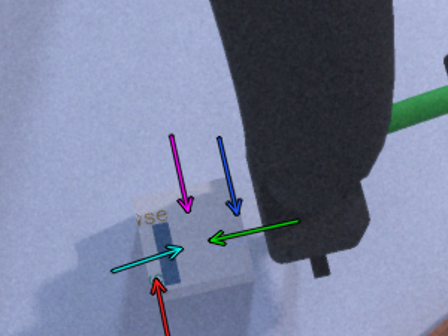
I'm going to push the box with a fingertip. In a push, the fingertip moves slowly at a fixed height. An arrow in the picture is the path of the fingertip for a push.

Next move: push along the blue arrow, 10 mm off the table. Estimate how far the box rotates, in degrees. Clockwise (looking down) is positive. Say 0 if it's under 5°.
26

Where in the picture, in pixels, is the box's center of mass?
(194, 240)

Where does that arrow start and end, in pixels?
From (219, 138) to (236, 213)
